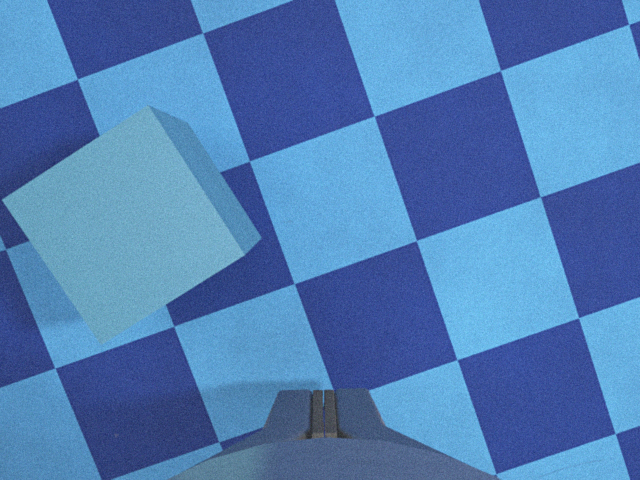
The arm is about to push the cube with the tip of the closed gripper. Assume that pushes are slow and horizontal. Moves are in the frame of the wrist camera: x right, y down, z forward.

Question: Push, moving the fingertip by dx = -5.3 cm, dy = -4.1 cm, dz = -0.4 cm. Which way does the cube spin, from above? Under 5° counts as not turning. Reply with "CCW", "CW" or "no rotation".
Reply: CW

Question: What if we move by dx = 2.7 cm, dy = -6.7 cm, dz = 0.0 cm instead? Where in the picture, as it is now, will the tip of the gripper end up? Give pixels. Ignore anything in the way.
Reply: [433, 158]

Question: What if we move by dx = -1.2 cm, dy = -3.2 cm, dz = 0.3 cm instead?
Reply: [275, 296]

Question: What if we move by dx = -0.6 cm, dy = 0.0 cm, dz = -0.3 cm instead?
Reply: [299, 430]

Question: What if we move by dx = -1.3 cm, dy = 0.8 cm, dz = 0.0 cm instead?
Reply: [272, 458]

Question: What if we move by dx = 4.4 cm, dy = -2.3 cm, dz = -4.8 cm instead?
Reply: [592, 382]
